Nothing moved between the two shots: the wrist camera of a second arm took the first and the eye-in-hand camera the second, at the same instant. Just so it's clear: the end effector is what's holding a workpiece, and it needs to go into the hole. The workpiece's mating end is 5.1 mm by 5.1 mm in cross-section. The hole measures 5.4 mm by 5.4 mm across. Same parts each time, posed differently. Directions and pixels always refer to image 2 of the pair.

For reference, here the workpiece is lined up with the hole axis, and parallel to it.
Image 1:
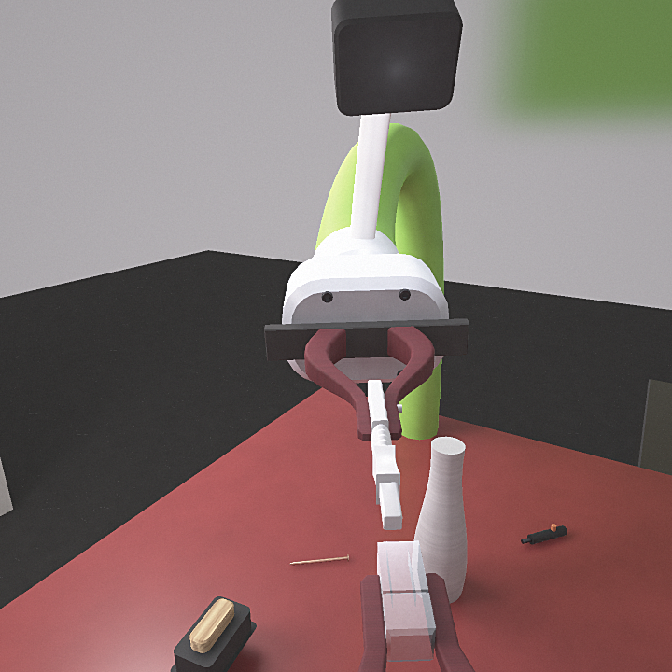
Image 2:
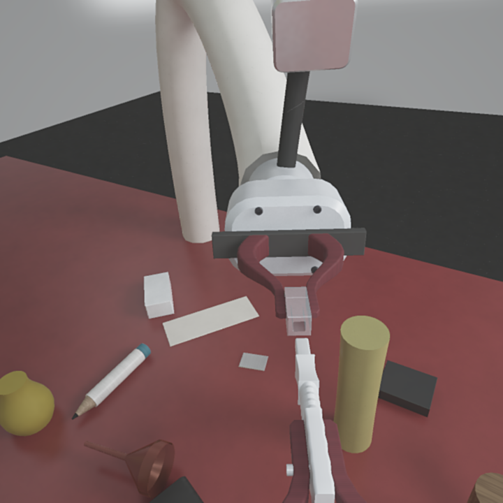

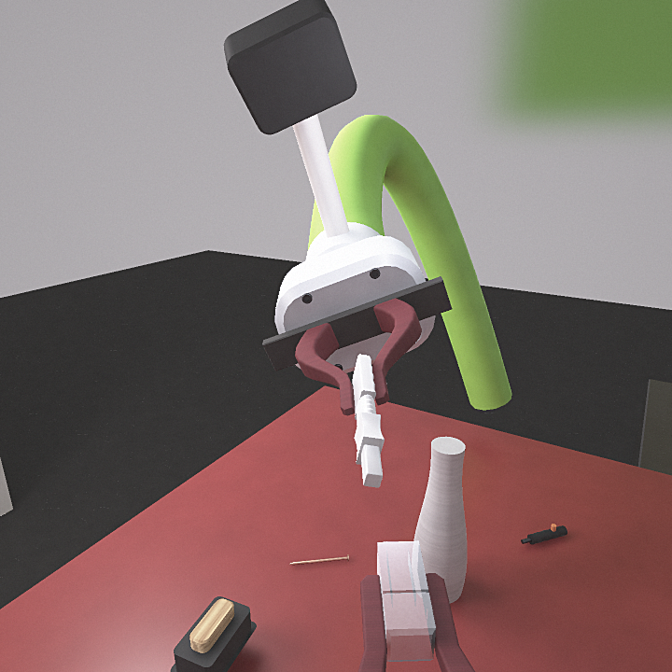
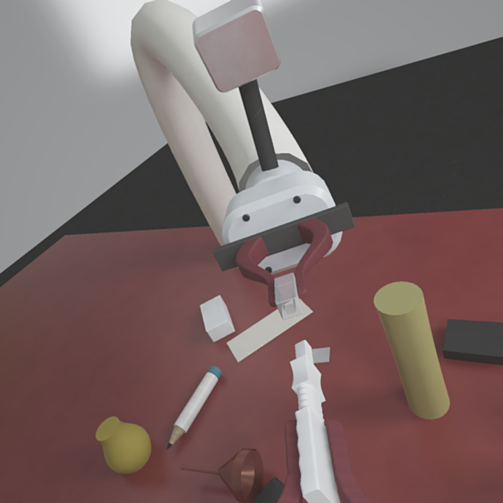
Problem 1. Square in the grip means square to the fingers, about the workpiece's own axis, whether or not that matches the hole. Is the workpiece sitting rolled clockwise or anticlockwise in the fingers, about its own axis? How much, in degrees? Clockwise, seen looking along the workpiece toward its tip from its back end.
32 deg anticlockwise
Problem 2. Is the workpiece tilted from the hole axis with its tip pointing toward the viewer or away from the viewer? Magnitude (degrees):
2 deg away
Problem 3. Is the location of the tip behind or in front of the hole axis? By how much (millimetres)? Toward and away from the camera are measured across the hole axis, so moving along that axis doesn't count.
0.6 mm in front
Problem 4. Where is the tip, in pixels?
(302,346)
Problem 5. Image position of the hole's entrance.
(289,309)
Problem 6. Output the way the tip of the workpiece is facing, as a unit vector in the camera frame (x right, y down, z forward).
[0.04, -0.42, 0.91]

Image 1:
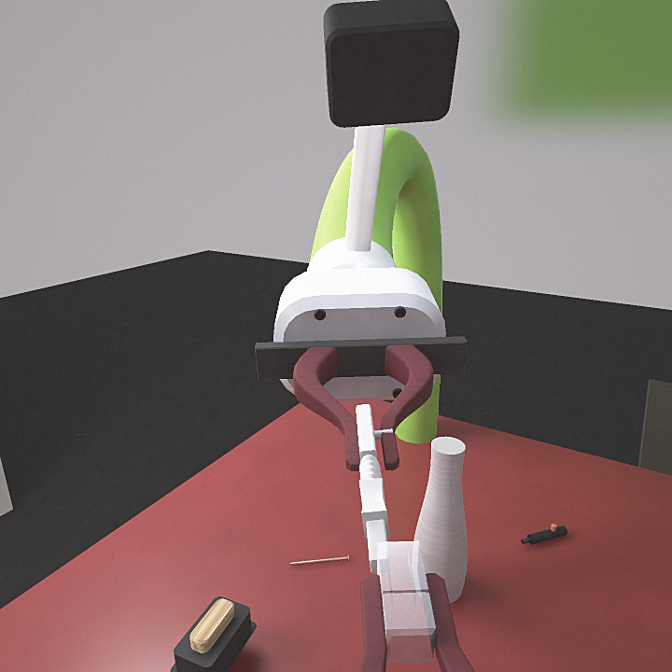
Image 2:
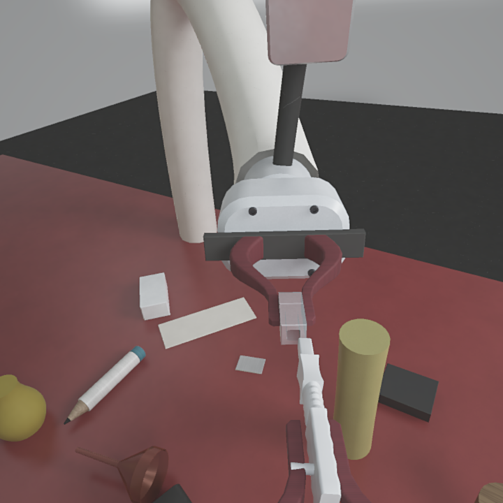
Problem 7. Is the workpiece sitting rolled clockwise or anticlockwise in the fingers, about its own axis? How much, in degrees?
6 deg clockwise
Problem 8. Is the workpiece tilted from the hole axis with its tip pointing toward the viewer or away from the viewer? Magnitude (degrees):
0 deg
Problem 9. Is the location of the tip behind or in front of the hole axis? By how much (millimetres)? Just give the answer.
4.3 mm behind
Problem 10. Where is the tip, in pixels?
(304,342)
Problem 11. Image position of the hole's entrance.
(293,335)
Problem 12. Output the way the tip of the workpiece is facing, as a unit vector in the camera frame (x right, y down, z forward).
[0.02, -0.46, 0.89]
